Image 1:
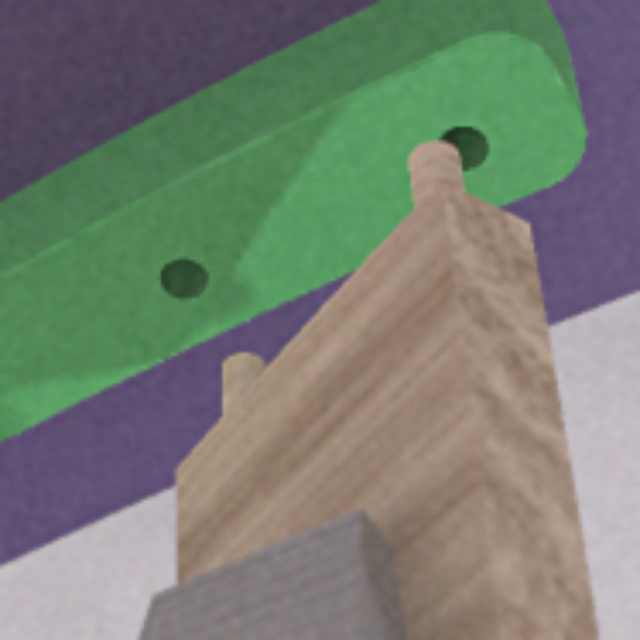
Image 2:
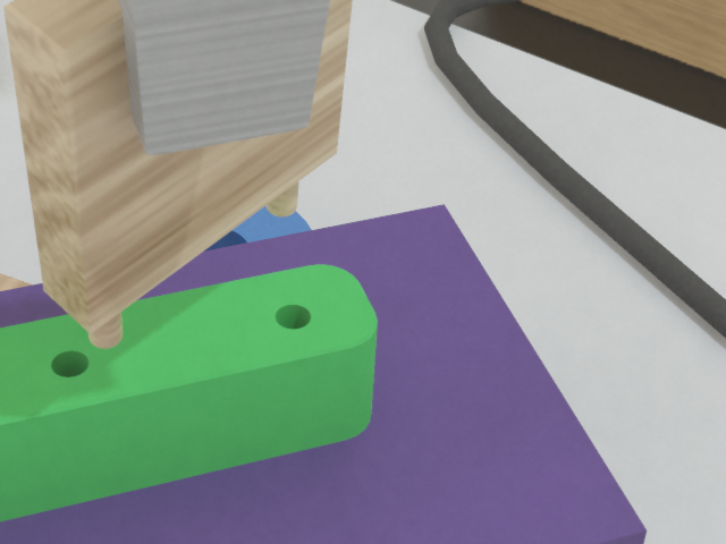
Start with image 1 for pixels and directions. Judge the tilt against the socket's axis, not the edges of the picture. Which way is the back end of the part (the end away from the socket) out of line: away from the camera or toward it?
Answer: Away from the camera

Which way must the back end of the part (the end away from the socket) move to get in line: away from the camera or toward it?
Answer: Toward it

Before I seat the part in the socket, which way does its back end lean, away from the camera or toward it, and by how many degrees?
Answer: Away from the camera, by 11 degrees.

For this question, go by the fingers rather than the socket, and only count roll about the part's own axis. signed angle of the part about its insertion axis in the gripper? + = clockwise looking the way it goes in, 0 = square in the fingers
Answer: -27°

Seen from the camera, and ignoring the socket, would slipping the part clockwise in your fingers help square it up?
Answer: Yes

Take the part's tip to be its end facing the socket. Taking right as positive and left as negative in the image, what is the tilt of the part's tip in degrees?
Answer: -5°

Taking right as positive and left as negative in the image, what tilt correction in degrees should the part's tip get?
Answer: 5°

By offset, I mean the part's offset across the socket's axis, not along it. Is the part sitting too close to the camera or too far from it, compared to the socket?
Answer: Too close

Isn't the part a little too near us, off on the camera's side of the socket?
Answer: Yes

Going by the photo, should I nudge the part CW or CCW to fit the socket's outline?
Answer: Nudge it 27° CW.

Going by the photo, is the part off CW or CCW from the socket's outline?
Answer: It's off 27° CCW.

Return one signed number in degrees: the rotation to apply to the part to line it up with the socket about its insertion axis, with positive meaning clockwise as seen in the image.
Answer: 27

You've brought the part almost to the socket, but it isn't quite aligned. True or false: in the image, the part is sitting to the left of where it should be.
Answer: False

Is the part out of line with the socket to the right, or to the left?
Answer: right
